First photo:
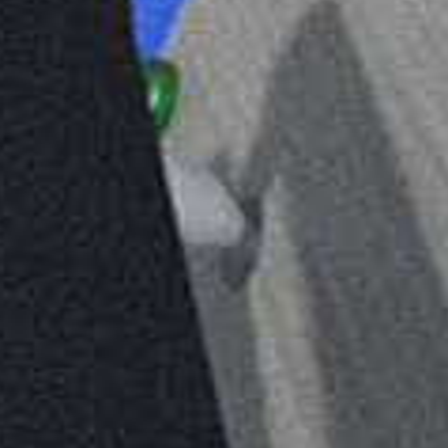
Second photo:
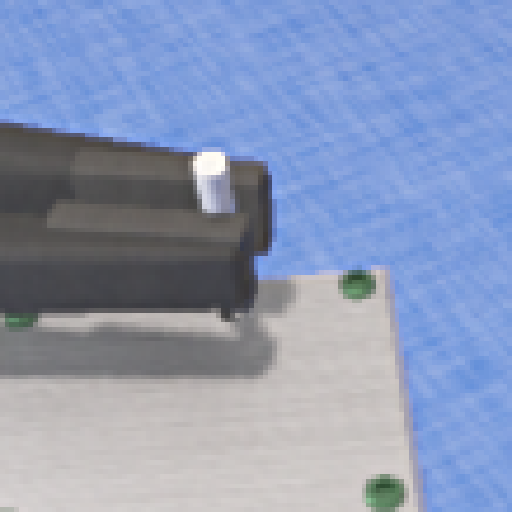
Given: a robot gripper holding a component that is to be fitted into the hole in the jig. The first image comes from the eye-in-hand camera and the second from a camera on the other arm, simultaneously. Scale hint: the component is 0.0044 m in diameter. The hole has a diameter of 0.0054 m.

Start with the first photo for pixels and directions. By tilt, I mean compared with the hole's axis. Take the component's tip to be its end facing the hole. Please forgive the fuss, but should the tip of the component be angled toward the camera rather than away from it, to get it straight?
Yes
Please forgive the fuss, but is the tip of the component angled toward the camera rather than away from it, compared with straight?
No
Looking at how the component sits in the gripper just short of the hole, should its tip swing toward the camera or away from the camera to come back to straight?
Its tip should swing 9° toward the camera.
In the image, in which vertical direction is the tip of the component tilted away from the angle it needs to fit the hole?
Down
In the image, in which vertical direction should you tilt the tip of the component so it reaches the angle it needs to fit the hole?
Up
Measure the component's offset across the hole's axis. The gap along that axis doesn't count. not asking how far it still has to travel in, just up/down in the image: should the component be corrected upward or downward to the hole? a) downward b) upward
a
